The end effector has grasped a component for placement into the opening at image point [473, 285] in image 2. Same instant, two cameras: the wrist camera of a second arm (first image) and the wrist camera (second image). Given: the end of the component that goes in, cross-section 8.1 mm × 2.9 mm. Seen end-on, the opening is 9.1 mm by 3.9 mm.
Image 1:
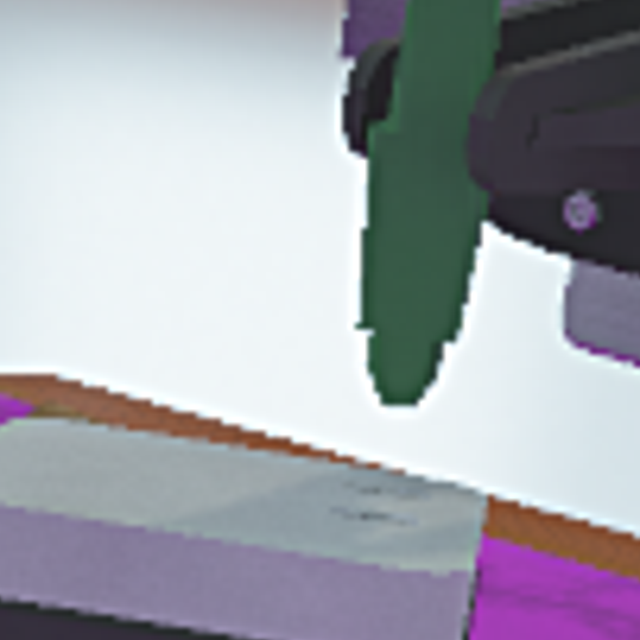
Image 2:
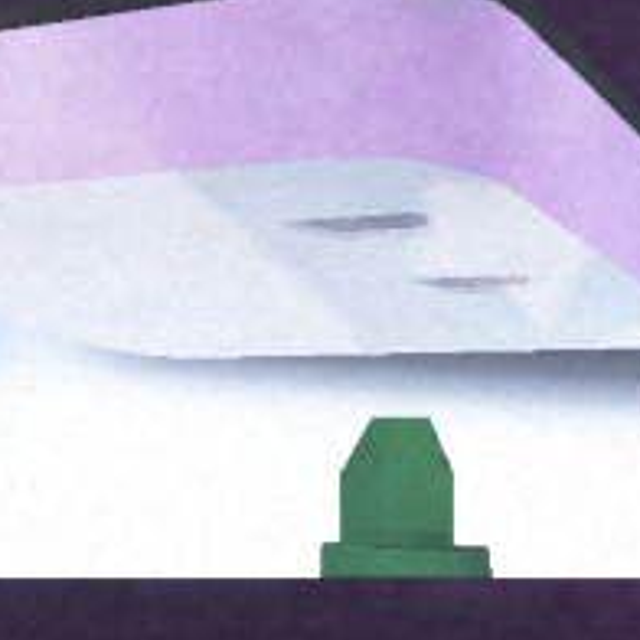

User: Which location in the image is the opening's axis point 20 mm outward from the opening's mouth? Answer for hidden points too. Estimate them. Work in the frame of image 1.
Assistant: [402, 322]
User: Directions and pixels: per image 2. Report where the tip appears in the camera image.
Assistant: [404, 416]
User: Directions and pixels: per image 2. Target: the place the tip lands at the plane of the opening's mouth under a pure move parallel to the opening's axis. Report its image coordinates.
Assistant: [415, 252]
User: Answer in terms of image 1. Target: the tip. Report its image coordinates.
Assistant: [397, 406]
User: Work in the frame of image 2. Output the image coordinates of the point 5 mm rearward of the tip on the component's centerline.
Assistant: [404, 496]
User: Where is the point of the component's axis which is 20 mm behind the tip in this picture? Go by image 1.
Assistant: [424, 218]
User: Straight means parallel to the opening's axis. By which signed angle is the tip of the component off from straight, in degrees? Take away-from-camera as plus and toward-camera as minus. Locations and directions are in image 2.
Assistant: -8°
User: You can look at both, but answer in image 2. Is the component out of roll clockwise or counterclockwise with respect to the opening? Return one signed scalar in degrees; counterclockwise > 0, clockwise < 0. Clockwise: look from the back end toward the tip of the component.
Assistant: 3
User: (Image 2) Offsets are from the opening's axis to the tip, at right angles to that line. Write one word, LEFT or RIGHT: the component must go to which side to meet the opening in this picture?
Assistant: RIGHT
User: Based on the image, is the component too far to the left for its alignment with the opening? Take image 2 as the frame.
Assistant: Yes
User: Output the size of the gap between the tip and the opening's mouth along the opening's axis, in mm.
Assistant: 10.3
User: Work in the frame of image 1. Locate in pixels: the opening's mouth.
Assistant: [373, 515]
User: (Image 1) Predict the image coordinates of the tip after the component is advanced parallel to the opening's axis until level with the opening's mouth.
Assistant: [383, 500]
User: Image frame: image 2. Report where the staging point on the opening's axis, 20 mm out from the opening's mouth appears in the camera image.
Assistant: [453, 581]
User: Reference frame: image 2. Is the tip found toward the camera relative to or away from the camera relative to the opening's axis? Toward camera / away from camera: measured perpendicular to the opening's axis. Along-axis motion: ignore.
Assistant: Toward
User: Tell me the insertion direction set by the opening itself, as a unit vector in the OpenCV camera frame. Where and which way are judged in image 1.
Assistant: [-0.13, 0.93, 0.34]
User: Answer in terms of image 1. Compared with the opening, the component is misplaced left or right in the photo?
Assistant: Right
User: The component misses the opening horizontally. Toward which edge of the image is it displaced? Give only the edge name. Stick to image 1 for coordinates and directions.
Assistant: right
